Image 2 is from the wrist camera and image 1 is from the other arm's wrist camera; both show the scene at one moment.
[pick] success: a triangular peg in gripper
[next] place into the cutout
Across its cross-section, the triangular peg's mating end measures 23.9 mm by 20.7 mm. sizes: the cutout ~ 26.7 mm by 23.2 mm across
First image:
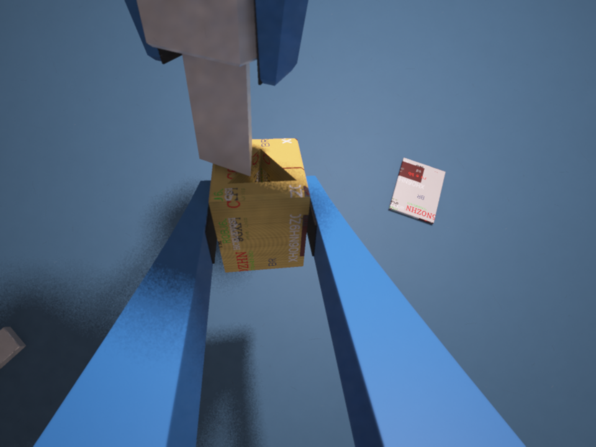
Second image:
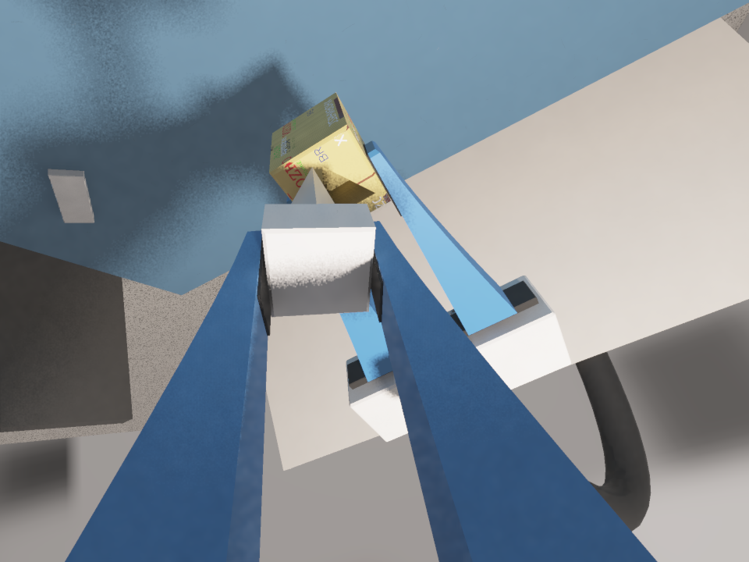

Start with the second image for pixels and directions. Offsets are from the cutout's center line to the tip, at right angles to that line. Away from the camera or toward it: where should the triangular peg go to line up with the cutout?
Away from it
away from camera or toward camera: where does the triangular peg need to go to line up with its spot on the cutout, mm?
away from camera, 0.9 mm
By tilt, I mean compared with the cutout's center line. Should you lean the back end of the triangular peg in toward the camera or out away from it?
away
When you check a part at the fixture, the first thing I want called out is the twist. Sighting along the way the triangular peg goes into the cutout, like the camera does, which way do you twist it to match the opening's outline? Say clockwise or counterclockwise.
counterclockwise
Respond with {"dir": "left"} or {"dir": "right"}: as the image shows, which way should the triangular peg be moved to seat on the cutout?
{"dir": "right"}
